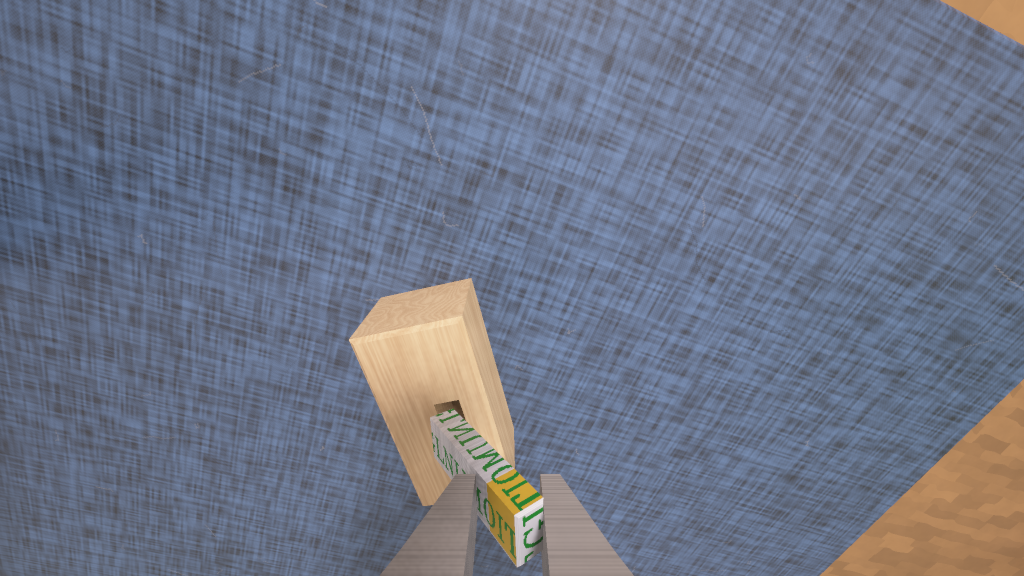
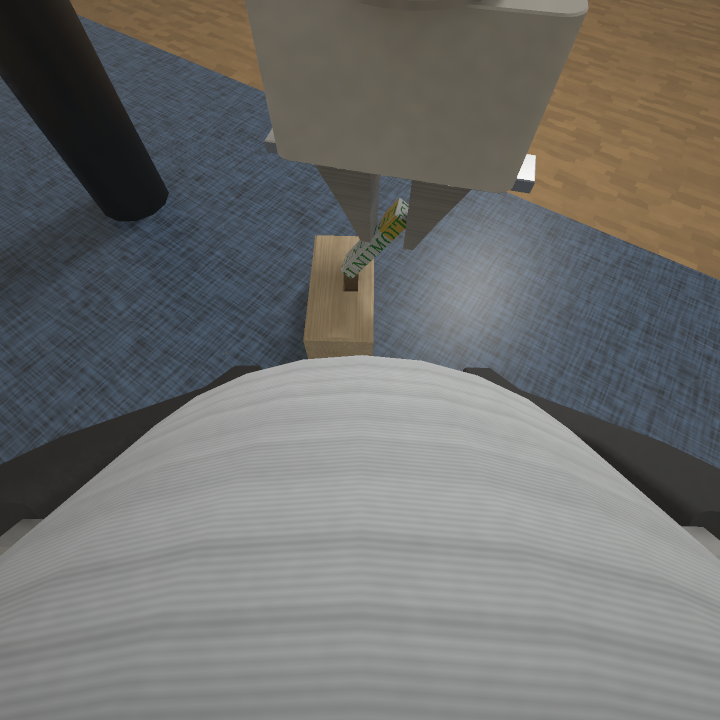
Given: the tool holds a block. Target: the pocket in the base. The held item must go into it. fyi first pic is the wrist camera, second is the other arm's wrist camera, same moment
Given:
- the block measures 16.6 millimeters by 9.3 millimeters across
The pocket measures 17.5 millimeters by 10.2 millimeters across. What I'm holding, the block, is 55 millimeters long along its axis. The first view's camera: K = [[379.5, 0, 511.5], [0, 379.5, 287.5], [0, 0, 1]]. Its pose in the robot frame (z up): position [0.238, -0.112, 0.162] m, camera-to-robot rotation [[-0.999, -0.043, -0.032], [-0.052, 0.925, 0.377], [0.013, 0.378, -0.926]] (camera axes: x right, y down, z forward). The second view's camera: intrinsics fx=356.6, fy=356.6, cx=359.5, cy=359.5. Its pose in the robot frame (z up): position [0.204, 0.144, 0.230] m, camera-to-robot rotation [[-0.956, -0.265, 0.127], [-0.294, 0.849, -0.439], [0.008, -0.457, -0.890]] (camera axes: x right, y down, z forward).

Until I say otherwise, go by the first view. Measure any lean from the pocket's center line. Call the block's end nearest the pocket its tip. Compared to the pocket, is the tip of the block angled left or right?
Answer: Left.
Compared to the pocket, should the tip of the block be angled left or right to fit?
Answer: Right.
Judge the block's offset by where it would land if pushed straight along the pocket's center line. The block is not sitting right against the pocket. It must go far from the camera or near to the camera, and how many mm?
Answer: Far from the camera, by 2.4 mm.
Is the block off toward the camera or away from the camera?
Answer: toward the camera
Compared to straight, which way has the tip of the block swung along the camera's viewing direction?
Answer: Away from the camera
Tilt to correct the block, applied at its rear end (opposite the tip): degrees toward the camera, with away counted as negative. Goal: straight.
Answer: -17°
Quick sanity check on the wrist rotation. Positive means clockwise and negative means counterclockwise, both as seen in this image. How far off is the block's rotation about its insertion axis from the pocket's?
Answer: 13°
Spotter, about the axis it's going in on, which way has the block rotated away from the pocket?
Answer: Clockwise
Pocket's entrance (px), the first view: (452, 419)
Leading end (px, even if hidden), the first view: (442, 431)
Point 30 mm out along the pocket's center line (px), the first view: (440, 483)
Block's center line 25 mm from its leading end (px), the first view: (475, 469)
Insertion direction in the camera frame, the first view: [-0.01, -0.38, 0.93]
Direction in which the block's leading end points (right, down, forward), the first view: [-0.57, -0.18, 0.80]
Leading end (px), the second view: (348, 267)
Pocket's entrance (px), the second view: (350, 281)
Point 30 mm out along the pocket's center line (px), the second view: (349, 248)
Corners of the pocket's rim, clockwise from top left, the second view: (343, 270), (358, 271), (357, 291), (342, 291)
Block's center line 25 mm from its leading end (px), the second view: (371, 244)
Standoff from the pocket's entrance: 9.7 mm
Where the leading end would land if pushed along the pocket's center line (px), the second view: (348, 277)
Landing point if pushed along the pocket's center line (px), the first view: (446, 413)
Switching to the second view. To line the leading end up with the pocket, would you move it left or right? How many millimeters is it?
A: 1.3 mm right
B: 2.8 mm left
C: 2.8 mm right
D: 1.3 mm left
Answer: A
